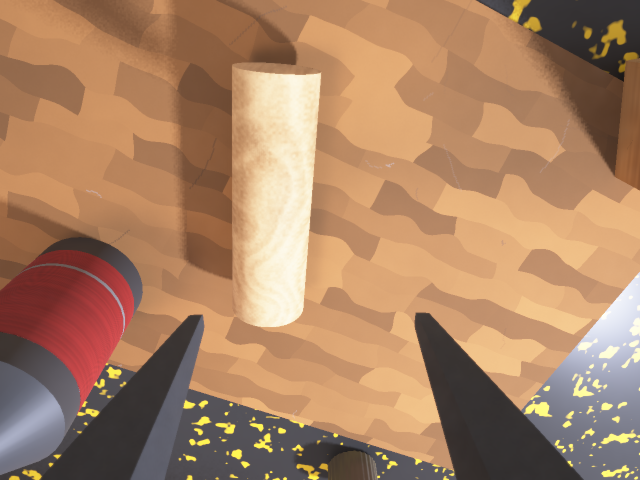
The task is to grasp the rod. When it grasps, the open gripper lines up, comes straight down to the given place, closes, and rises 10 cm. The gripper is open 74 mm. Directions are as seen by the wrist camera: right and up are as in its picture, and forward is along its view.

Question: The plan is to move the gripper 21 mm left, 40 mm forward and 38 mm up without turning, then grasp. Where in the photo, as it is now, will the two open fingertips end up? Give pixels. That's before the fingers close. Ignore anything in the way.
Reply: (177, 216) and (348, 216)

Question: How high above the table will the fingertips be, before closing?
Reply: 42 mm

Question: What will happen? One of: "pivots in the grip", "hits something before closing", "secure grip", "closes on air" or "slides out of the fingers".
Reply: closes on air

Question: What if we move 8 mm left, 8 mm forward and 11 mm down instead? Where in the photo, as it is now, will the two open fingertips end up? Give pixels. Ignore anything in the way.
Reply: (186, 348) and (388, 345)

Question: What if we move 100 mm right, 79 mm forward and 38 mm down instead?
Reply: (434, 366) and (576, 365)

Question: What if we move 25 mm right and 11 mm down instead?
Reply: (276, 350) and (487, 348)
